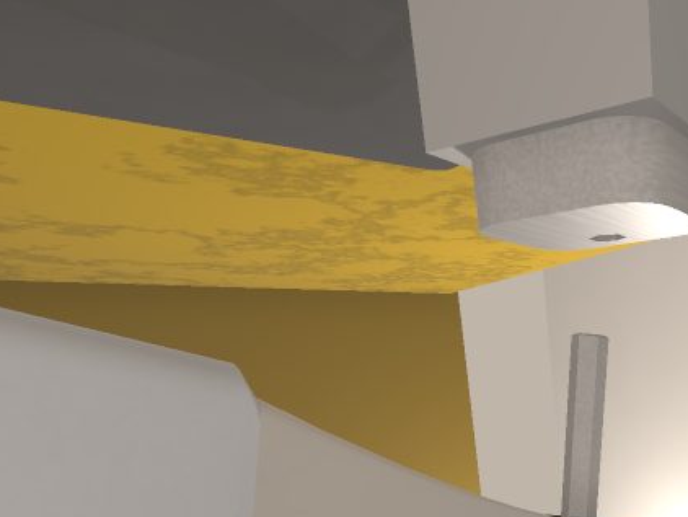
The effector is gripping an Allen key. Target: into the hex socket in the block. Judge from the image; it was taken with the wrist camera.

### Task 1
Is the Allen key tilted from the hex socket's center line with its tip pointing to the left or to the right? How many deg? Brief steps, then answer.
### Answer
Tip at [590, 334]
30 mm back along its center line: [582, 460]
If it were straight, that would be at [599, 460]
The difference has a component of 16.8 px to the left
At about 4.03 px/mm, that's 16.8 / 4.03 = 4.2 mm
Its back end leans asin(4.2 / 30) = 8° that way, so its tip points to the right
=> right, 8 degrees

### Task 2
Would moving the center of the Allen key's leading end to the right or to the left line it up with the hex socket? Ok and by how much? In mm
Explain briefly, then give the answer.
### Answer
Tip at [590, 334], hex socket at [607, 238]
Gap along the axis ≈ 23.2 mm
Pushed straight in, it lands at [582, 230]
Its miss has a component of 24.5 px to the left
Scale that way ≈ 4.19 px/mm
Offset = 24.5 / 4.19 = 5.8 mm
=> right, 5.8 mm

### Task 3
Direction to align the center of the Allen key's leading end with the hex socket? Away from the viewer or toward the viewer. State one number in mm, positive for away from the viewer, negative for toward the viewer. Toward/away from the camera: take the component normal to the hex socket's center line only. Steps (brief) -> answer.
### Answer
Tip at [590, 334], hex socket at [607, 238]
Gap along the axis ≈ 23.2 mm
Pushed straight in, it lands at [582, 230]
Its miss has a component of 8.9 px toward the viewer
Scale that way ≈ 0.82 px/mm
Offset = 8.9 / 0.82 = 10.9 mm
=> 10.9
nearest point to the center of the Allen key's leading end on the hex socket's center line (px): [614, 335]
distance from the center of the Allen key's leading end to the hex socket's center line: 12.3 mm
